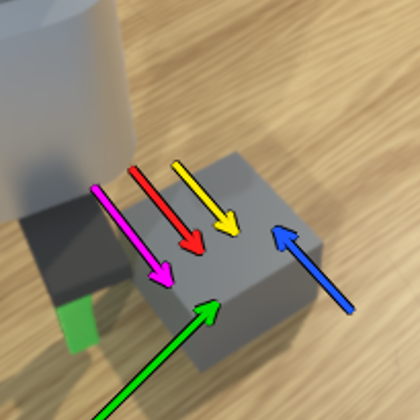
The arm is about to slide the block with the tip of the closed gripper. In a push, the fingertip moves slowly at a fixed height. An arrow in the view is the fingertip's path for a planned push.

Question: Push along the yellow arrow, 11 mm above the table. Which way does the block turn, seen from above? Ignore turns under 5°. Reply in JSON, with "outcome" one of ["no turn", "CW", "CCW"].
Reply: {"outcome": "CW"}
